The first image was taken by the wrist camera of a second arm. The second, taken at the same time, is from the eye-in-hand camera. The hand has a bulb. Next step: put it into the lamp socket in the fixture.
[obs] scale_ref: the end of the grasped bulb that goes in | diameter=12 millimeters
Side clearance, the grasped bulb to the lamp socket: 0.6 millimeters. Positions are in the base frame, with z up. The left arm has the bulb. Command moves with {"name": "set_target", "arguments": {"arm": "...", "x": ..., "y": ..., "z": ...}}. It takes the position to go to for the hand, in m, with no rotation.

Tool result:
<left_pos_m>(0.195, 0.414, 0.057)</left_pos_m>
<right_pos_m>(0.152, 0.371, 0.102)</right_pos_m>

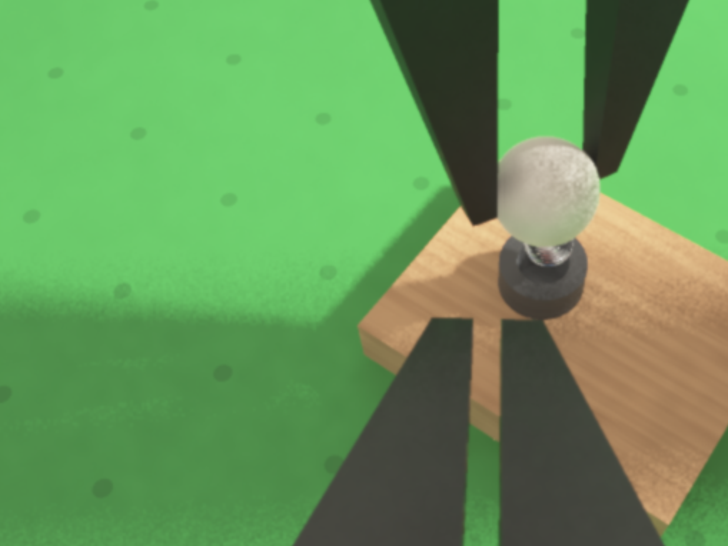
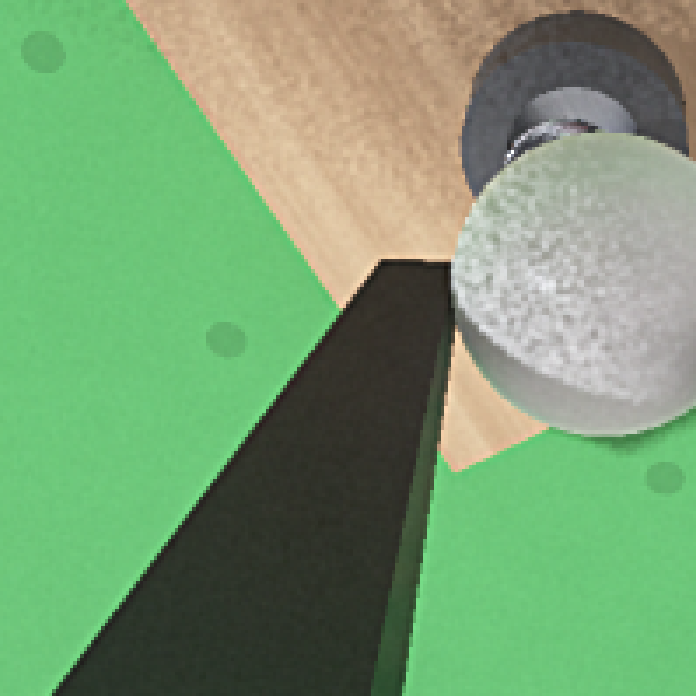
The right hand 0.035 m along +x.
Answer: {"name": "set_target", "arguments": {"arm": "right", "x": 0.187, "y": 0.371, "z": 0.102}}
